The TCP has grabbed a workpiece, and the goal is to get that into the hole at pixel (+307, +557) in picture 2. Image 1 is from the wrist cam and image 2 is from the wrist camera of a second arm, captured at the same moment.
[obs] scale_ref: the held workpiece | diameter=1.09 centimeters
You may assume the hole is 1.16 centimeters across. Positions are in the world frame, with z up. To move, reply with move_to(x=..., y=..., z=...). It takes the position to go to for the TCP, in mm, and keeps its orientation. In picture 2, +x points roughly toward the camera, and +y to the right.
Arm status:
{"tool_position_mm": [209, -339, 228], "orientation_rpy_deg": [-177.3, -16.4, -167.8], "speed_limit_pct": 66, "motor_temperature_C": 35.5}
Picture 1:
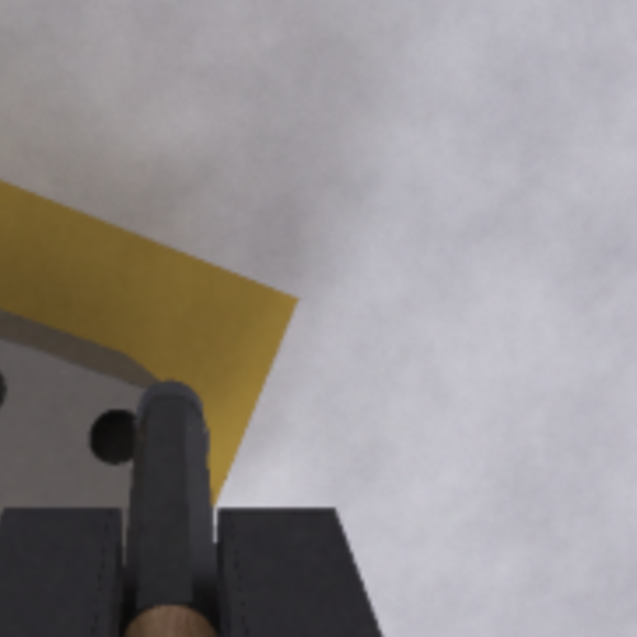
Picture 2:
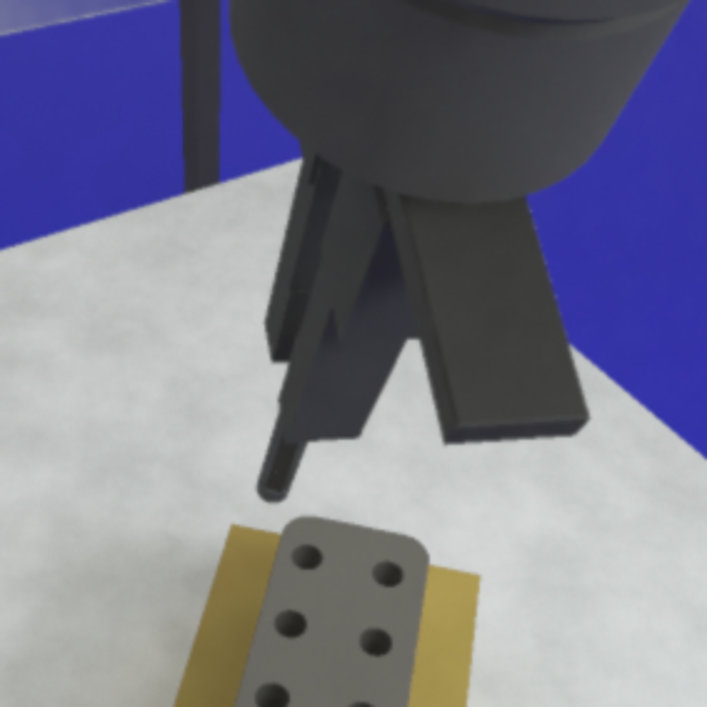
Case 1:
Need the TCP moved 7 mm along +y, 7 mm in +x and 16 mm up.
move_to(x=216, y=-332, z=244)
